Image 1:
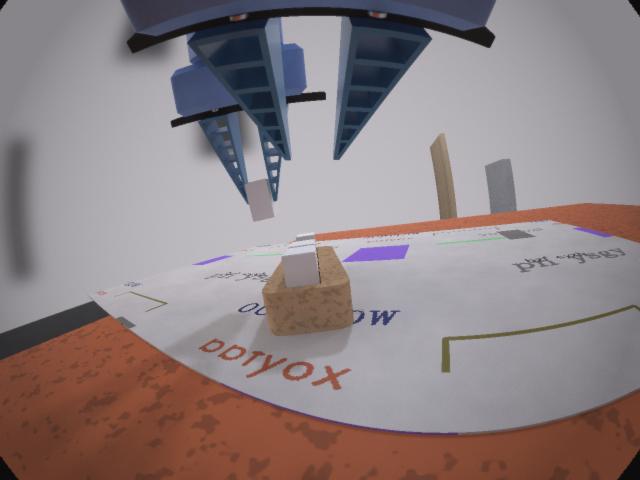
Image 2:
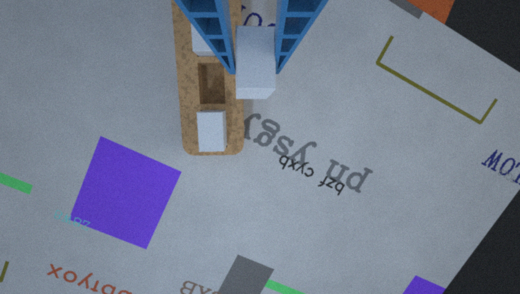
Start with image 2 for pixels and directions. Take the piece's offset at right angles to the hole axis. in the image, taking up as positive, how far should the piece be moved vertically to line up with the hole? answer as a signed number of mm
-3.0 mm
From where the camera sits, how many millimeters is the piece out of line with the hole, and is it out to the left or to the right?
29.3 mm, to the right
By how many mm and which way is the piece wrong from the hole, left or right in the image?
29.3 mm right
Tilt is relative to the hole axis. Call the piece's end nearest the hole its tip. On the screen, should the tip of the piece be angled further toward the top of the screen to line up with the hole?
Yes
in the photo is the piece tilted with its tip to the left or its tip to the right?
left
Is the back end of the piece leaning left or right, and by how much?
Right, 4°
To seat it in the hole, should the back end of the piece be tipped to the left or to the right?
left
